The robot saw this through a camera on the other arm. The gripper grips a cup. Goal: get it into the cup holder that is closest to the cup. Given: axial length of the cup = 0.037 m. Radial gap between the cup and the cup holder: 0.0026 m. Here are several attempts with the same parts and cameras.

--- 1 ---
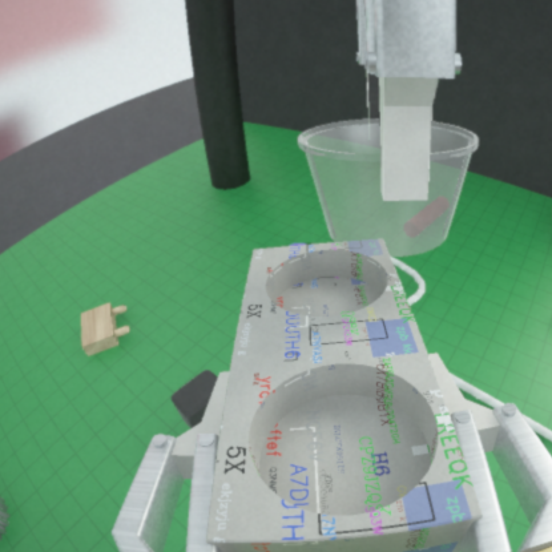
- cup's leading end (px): (388, 228)

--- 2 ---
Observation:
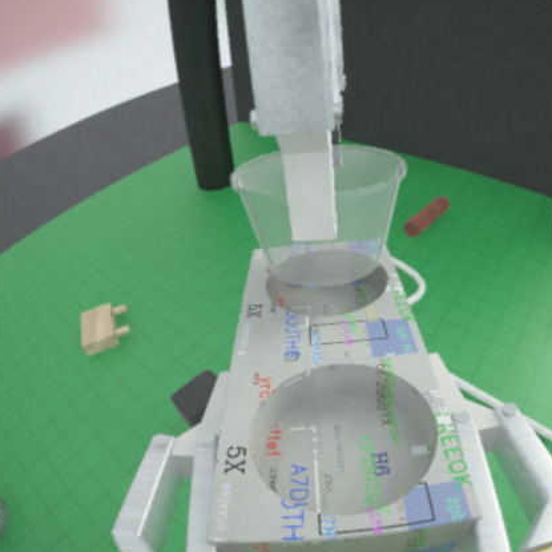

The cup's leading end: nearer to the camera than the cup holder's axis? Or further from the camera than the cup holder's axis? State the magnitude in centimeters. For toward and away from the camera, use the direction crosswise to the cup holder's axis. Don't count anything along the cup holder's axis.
0.00 cm
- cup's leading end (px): (324, 255)

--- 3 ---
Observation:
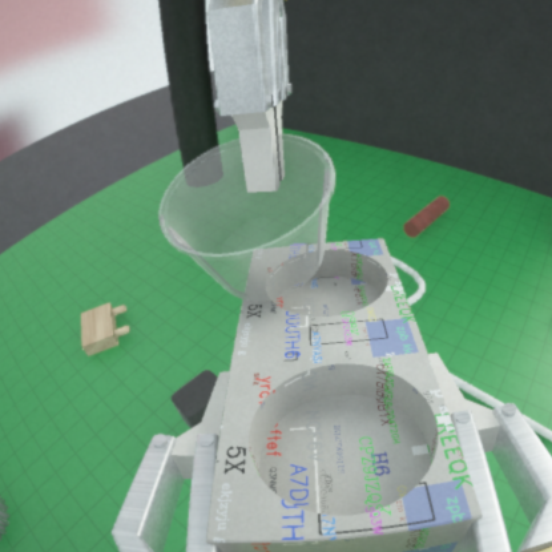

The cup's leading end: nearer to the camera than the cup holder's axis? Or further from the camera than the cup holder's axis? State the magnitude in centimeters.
further, 0.47 cm
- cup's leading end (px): (268, 254)

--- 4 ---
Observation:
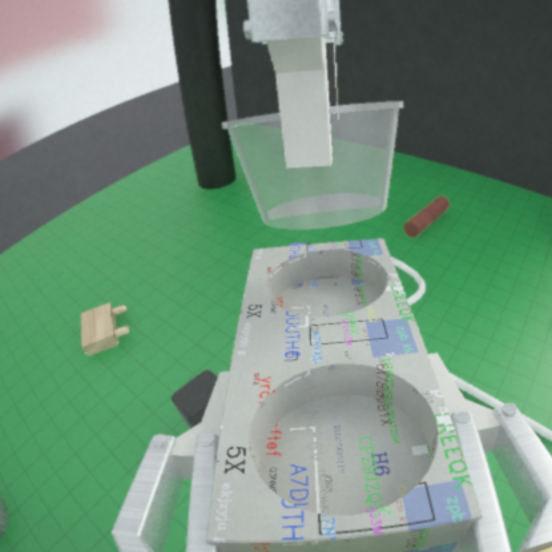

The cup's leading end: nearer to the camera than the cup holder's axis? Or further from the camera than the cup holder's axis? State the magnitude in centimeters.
nearer, 0.28 cm
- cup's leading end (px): (324, 210)

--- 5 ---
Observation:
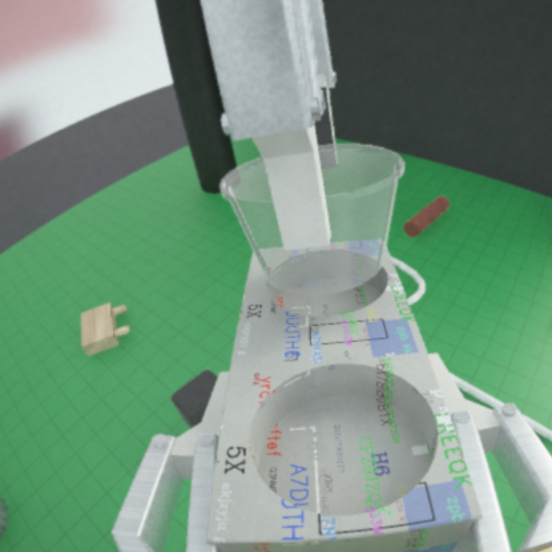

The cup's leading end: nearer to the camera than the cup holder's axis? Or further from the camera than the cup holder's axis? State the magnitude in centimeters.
nearer, 0.71 cm
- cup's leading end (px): (323, 260)

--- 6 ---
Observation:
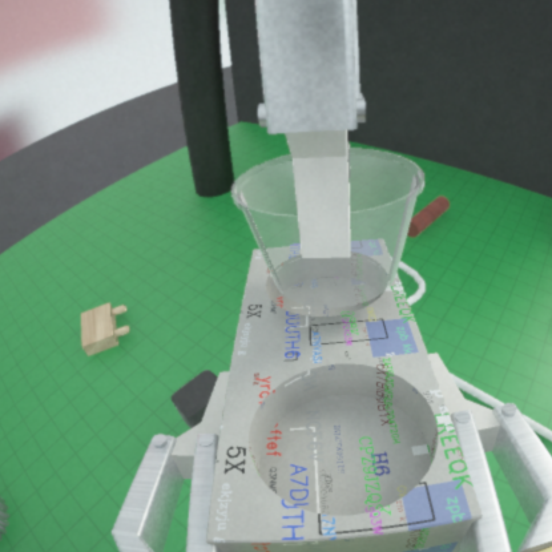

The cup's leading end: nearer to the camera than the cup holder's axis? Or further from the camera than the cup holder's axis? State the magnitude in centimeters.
nearer, 1.20 cm
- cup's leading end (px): (334, 269)

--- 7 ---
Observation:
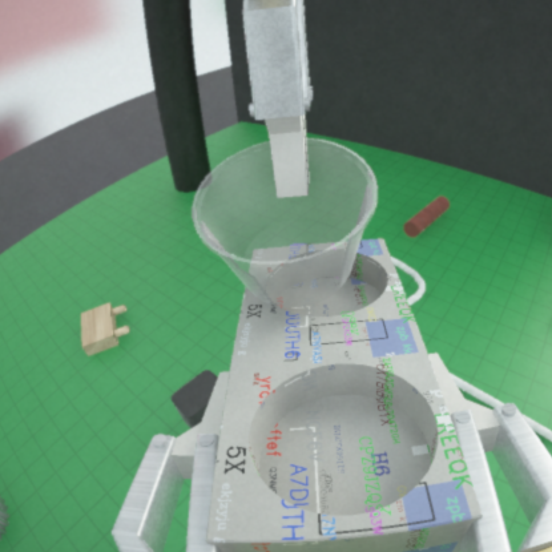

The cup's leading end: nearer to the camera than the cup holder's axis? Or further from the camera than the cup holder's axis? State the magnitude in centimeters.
further, 0.12 cm
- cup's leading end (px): (296, 259)

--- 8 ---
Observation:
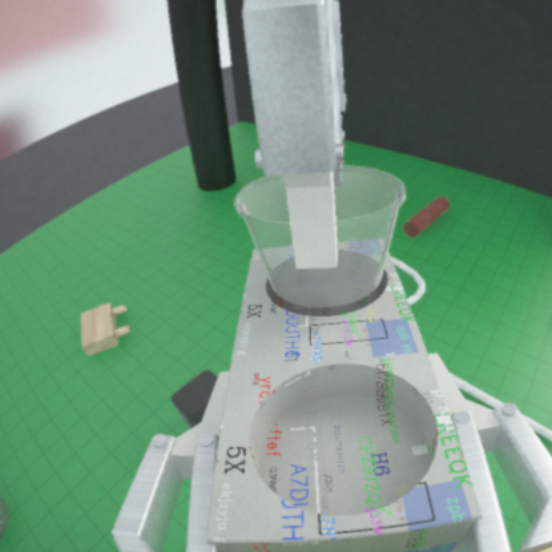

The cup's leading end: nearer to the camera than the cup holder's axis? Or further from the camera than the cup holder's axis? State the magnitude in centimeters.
0.00 cm
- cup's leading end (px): (325, 274)
